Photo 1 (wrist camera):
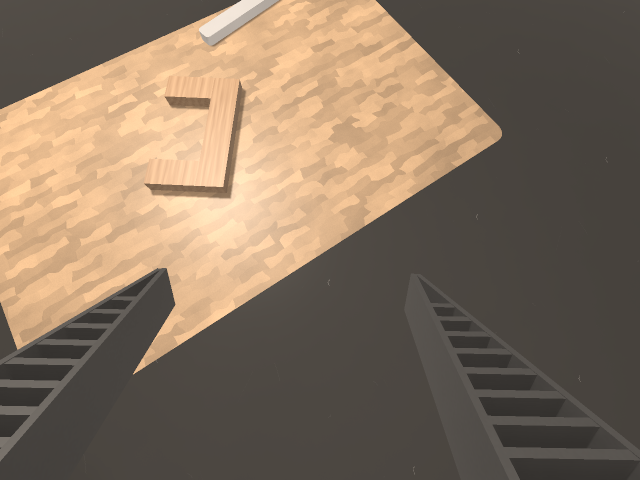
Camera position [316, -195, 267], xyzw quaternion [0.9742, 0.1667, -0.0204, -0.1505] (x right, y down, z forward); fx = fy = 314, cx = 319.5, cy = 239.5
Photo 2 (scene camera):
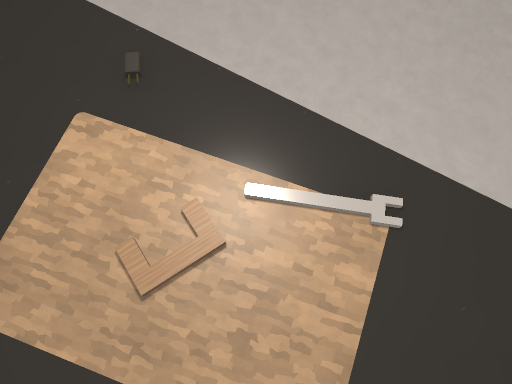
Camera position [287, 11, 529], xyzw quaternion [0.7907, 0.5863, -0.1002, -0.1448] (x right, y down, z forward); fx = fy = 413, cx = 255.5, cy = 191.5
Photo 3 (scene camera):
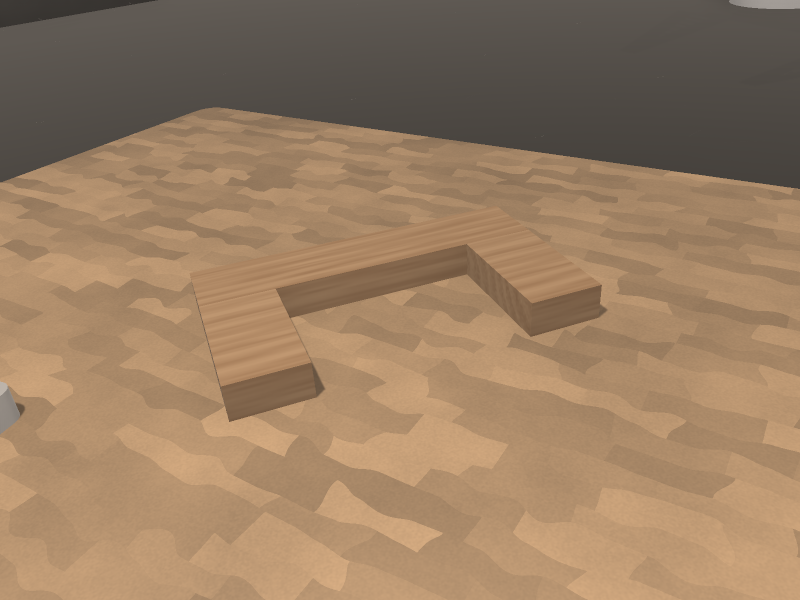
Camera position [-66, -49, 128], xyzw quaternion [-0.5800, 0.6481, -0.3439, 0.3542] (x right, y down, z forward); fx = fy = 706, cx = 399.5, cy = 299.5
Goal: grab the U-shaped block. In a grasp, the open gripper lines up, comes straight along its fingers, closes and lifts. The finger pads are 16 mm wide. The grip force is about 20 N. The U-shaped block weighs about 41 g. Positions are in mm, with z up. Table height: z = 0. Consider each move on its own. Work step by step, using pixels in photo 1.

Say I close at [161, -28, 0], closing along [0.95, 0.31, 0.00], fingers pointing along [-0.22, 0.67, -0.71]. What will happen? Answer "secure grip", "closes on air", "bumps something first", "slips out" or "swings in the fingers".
Open fingertips: [186, 120] and [269, 122]
Their height above the table: 0 mm
Way in: a finger hits the table at [270, 131].
Answer: bumps something first

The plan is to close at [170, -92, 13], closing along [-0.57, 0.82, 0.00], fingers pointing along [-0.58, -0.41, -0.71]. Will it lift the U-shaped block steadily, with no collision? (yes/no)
Open fingertips: [195, 132] and [210, 212]
Their height above the table: 13 mm
Way in: a finger hits the U-shaped block at [206, 129].
Answer: no

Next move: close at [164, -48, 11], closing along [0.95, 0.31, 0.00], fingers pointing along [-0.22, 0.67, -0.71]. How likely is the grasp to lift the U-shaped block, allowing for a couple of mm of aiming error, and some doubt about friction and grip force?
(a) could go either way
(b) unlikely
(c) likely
Open fingertips: [173, 130] and [261, 132]
Their height above the table: 11 mm
Way in: clear.
The fingers overlap it by 10 mm from their tips.
Width at the pads: 25 mm
Once gripped, the pads press on it head-on.
Weight: about 41 g
Center of mass: [204, 132]
The pads can hold that.
Answer: c

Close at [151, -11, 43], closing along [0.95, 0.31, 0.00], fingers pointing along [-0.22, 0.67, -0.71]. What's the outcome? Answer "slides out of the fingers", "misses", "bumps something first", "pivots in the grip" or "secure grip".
Open fingertips: [165, 71] and [258, 73]
Their height above the table: 43 mm
Way in: clear.
Between the pads: nothing. They close 35 mm short of it.
Answer: misses
